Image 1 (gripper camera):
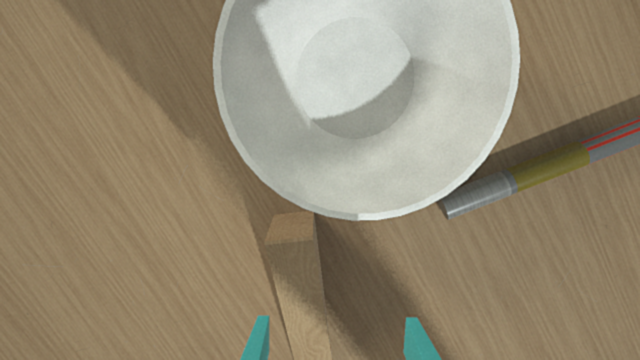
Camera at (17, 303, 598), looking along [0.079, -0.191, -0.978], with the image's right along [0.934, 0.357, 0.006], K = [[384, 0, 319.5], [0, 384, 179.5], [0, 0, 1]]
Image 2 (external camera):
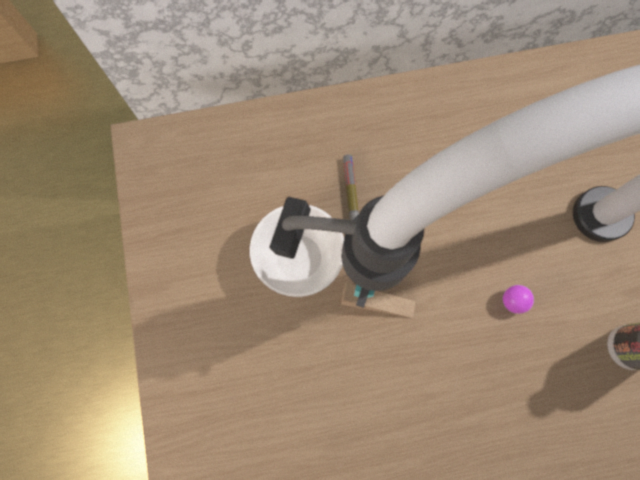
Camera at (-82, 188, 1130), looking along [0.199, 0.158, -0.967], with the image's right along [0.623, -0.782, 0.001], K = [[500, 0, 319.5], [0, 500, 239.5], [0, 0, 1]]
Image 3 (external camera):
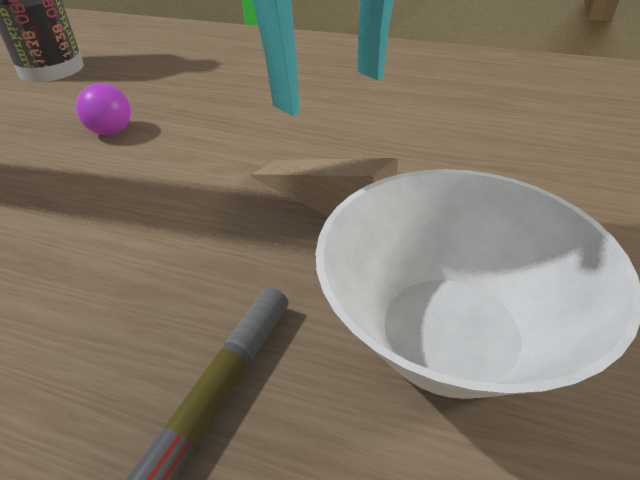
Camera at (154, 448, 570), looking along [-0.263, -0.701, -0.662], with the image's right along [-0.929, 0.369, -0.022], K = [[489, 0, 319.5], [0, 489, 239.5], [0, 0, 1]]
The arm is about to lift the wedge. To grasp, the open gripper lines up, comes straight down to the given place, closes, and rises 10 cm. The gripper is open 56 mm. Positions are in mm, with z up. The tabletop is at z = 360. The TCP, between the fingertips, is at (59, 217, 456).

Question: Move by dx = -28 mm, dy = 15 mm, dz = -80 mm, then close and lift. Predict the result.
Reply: It's held firmly, and lifts cleanly.
